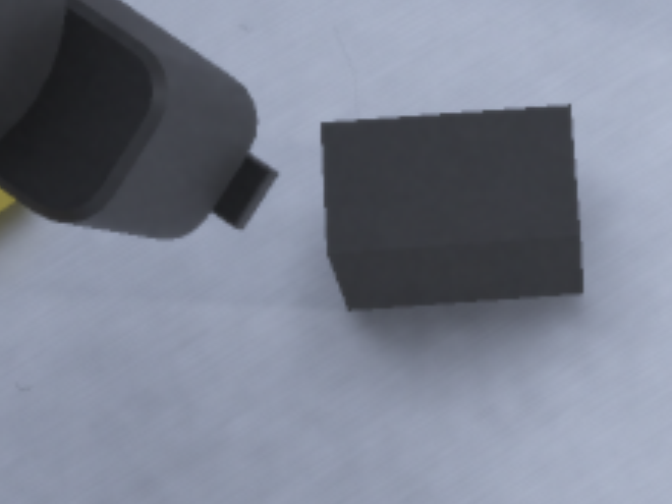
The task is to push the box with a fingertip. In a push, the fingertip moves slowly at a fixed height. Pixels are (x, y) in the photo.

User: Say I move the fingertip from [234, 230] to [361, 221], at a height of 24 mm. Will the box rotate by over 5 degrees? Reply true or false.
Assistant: false

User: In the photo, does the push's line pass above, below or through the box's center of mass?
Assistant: Through it

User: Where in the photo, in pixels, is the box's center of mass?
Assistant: [456, 210]

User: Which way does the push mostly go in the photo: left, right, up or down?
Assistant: right
